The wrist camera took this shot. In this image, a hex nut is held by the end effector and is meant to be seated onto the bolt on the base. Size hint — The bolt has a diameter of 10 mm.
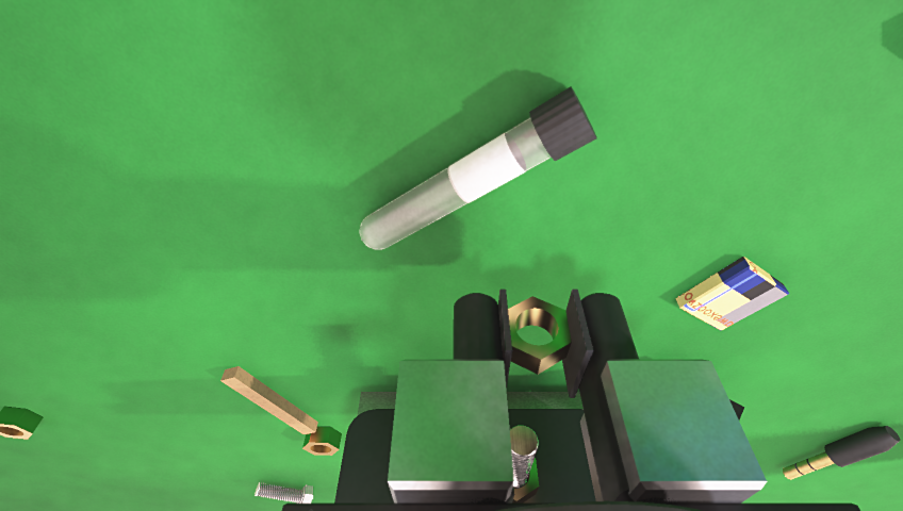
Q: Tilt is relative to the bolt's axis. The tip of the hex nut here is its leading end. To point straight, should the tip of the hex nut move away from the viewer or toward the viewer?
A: toward
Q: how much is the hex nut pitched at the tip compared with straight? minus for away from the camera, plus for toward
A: -5.7°
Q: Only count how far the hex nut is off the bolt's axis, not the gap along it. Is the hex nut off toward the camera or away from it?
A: away
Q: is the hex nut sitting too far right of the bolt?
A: no
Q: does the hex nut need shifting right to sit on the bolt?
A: yes
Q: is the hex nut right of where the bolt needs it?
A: no
